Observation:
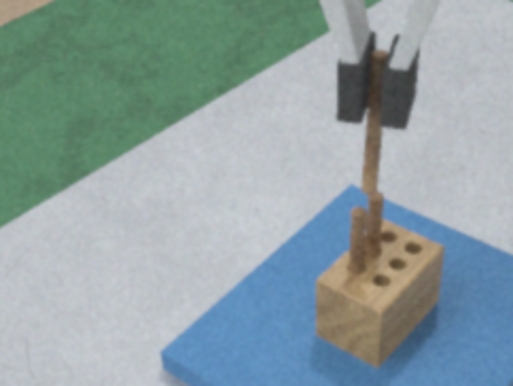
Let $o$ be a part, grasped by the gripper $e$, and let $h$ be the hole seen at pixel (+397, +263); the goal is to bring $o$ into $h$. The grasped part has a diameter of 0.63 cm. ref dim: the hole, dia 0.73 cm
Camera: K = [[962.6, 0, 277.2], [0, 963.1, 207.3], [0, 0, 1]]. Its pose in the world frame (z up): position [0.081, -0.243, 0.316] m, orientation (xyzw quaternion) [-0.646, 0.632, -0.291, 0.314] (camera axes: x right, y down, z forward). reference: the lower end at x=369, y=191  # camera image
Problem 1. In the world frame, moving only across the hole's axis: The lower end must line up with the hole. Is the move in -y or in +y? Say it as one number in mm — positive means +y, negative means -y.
-13
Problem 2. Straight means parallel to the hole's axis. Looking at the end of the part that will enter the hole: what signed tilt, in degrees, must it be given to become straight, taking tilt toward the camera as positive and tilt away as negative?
-3°
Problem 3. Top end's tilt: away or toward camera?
away
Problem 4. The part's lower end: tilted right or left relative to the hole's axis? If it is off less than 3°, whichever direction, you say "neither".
neither
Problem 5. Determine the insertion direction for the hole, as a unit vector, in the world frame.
[0.00, 0.00, -1.00]
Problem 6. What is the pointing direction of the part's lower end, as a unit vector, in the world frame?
[-0.05, 0.03, -1.00]
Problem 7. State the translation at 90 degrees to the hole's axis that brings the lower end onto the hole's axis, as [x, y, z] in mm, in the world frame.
[-2.9, -13.2, 0.0]
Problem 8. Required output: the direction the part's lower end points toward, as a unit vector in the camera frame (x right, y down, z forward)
[-0.01, 0.80, 0.60]
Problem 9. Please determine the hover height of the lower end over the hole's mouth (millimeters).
36
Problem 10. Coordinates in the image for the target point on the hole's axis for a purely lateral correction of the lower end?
x=403, y=196
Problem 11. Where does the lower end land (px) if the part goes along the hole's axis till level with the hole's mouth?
x=365, y=258
